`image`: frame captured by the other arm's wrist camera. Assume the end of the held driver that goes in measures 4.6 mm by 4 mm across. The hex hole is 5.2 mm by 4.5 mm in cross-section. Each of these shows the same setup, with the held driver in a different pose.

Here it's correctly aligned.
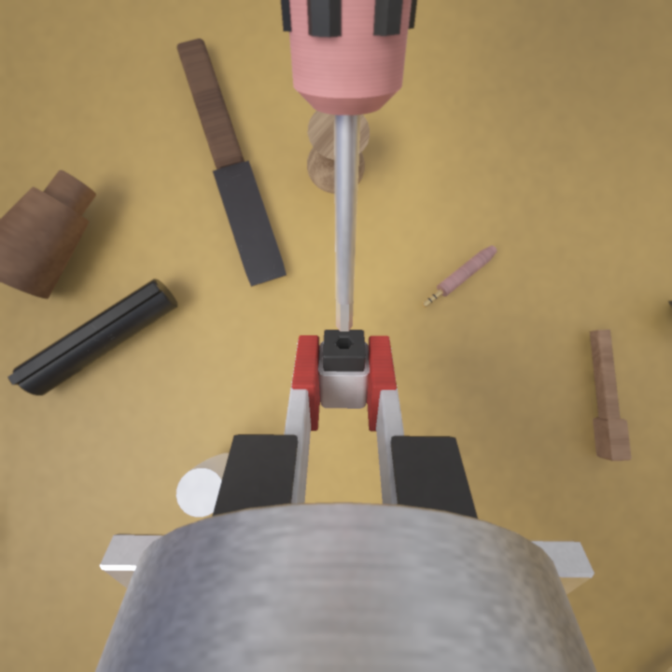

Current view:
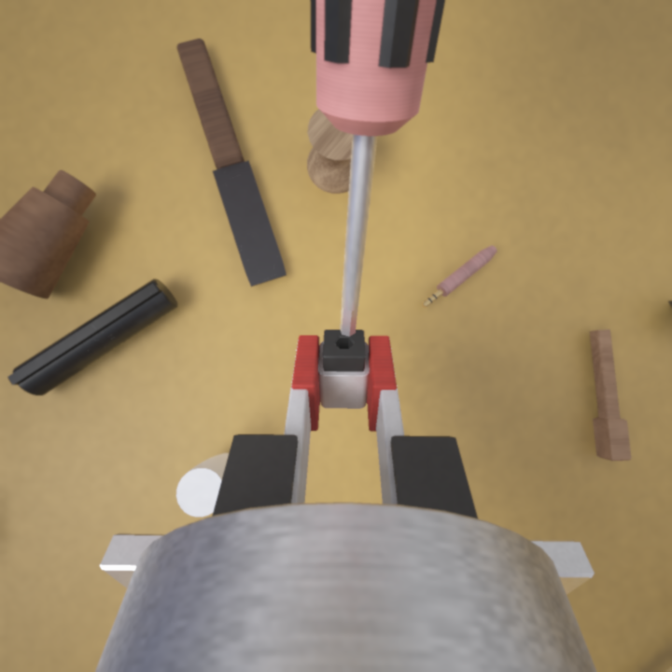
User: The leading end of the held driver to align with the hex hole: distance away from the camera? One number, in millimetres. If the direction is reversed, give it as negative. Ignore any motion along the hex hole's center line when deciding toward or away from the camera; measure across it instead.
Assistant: -1.5
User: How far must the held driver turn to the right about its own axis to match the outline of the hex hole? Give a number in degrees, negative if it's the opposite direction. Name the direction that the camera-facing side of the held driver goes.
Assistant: 19
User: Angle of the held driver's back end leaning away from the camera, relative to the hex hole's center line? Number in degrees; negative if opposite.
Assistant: 0

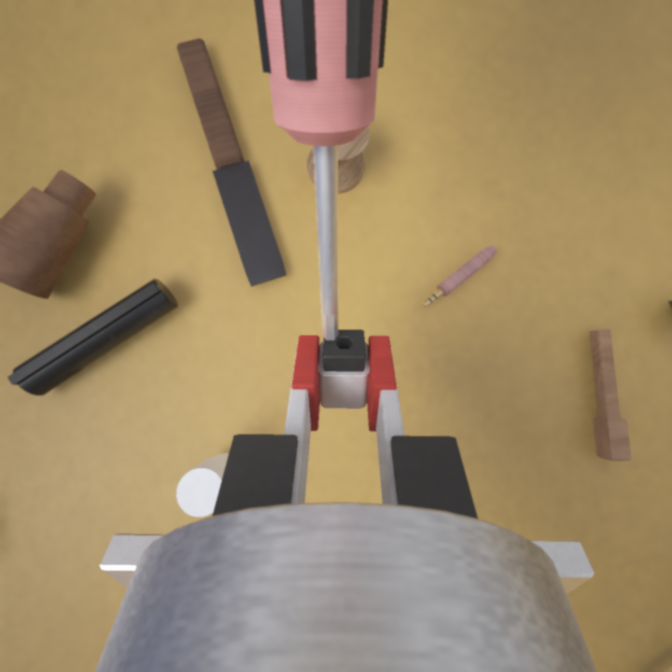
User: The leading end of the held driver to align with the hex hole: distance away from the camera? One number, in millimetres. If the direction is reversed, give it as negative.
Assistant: -1.4
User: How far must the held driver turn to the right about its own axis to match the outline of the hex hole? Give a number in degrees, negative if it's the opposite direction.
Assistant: -3
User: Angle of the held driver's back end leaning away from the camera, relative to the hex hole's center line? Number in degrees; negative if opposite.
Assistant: 0

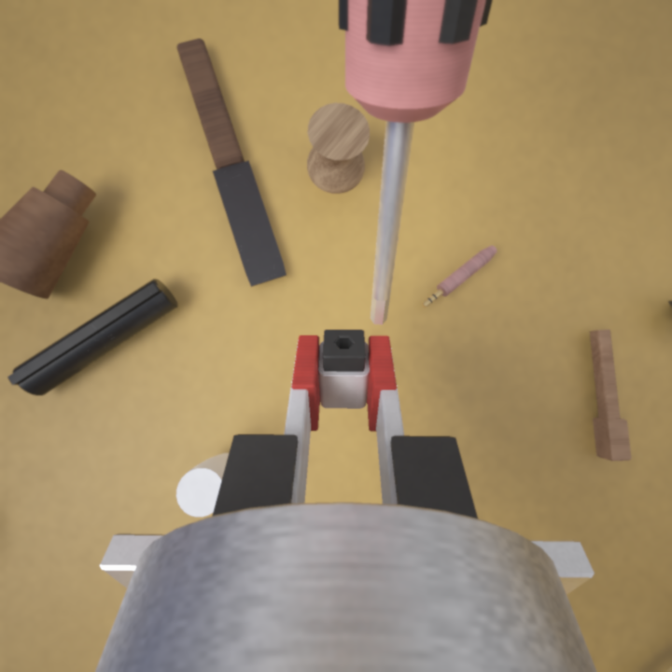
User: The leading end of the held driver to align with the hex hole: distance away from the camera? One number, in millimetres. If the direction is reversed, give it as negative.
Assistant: -2.1
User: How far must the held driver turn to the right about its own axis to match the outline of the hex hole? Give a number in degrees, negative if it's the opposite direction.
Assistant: 7
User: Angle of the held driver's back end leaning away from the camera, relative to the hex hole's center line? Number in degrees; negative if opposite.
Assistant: -7

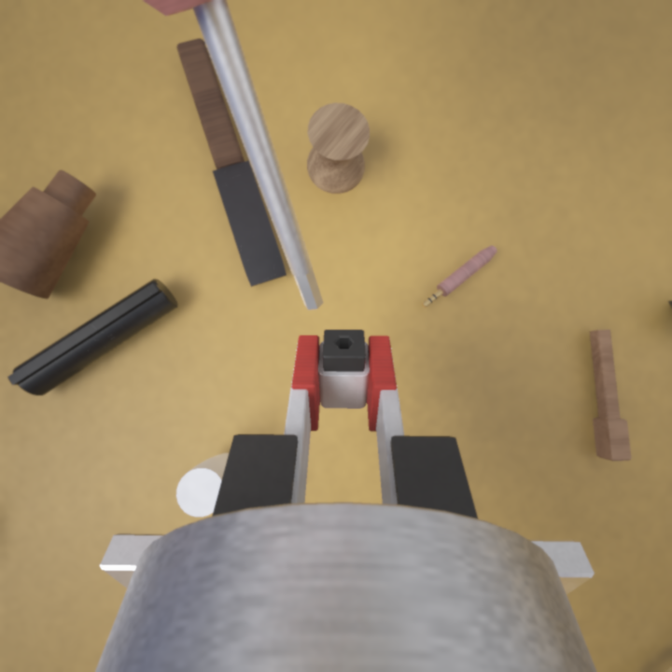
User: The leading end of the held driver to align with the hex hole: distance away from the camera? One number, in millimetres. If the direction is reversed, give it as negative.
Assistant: 7.3
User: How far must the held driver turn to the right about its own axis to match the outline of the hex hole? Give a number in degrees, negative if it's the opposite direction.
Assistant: 5
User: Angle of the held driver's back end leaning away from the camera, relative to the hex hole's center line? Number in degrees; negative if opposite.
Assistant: 1

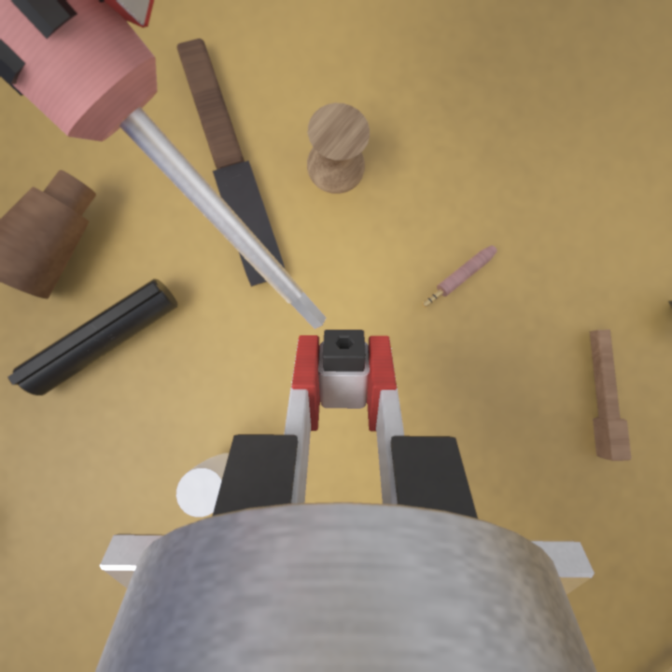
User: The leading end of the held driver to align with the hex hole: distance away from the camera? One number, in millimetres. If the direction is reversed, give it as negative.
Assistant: 6.8
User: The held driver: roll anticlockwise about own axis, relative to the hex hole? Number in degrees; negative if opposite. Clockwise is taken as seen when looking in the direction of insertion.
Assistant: 2
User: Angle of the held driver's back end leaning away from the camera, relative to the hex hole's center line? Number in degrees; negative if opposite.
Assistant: 1

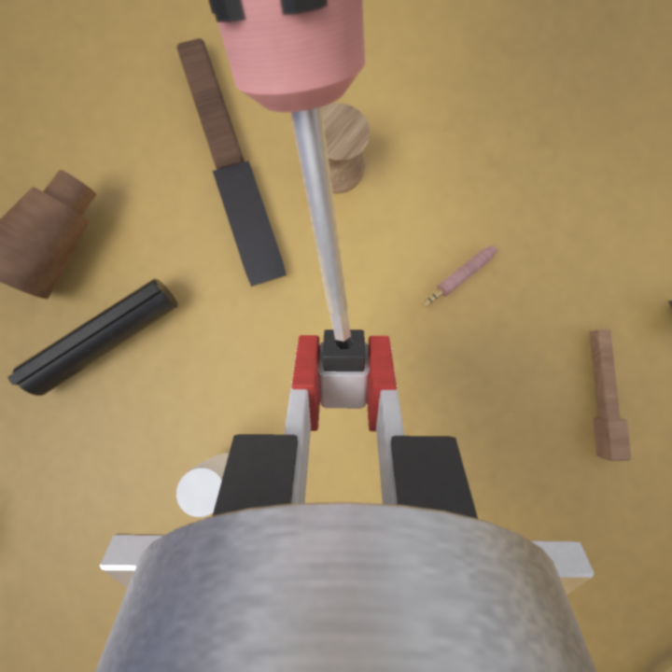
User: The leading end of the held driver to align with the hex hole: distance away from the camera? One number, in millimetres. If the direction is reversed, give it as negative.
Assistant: 7.3
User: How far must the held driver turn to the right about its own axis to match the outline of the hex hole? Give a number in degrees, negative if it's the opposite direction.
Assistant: 20
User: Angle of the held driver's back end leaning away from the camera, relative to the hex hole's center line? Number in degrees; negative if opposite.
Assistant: -4

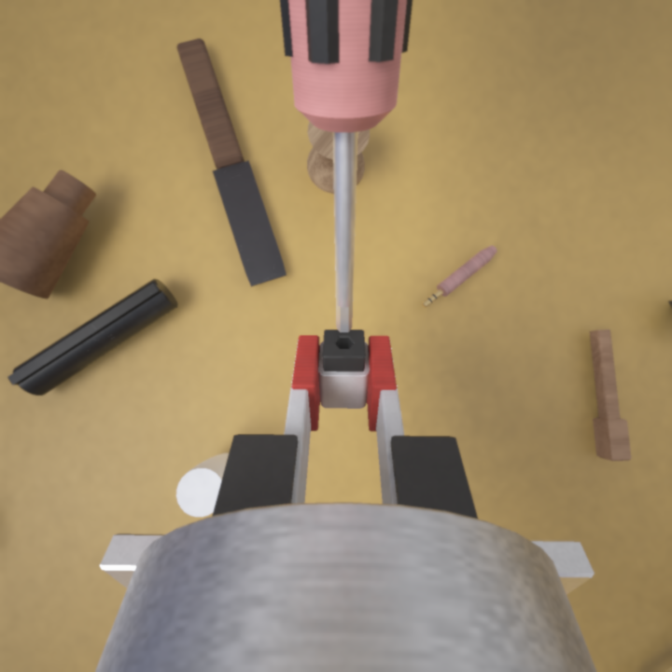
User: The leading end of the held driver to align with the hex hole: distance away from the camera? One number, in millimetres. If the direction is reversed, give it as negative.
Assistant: -2.6
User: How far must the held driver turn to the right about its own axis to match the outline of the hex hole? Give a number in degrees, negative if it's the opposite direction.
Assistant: 0
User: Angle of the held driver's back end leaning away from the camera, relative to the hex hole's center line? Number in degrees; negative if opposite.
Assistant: 0
